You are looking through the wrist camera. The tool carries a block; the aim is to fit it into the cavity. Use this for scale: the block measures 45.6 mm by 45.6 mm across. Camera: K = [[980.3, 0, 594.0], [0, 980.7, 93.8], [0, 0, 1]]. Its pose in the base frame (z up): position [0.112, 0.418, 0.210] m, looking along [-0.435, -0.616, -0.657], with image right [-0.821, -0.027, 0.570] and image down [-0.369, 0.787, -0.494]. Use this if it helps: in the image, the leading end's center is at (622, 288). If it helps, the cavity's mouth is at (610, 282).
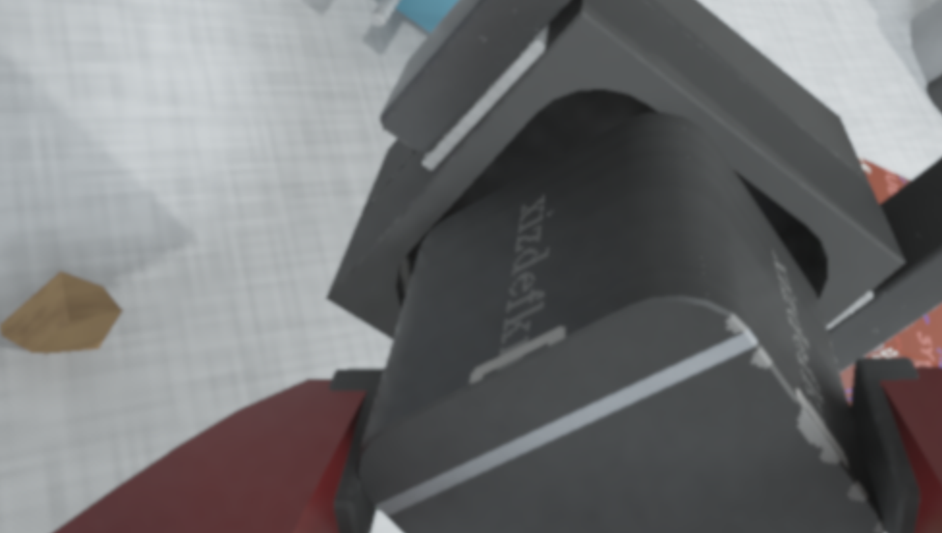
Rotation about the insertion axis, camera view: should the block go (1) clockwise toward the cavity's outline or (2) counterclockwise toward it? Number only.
2

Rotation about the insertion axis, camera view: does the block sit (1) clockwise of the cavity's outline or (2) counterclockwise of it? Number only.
1

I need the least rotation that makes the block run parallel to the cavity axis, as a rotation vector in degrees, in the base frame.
[0, 0, 0]

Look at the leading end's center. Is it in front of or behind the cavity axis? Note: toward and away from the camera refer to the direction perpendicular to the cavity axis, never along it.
in front

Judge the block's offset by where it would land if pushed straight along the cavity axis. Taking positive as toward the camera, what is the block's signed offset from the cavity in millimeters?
+1.8 mm

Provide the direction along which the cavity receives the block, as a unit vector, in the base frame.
[-0.24, -0.90, -0.36]

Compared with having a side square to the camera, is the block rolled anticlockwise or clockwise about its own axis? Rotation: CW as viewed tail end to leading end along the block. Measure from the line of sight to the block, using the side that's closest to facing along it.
anticlockwise

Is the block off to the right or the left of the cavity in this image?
The right

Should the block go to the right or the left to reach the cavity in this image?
The left

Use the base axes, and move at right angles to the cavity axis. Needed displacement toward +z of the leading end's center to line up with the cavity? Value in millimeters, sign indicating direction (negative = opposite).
-2.3

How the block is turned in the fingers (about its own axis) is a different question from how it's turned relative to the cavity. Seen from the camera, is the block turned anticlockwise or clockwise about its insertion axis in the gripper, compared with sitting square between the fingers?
Anticlockwise

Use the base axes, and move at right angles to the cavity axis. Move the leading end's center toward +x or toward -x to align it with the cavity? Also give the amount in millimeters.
+x, 0.4 mm
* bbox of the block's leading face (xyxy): [395, 88, 840, 451]
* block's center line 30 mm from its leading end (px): (624, 453)
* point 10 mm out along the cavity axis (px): (610, 328)
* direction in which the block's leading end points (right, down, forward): [0.02, -0.45, 0.89]
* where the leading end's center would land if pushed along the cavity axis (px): (621, 272)
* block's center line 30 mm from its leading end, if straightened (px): (624, 453)
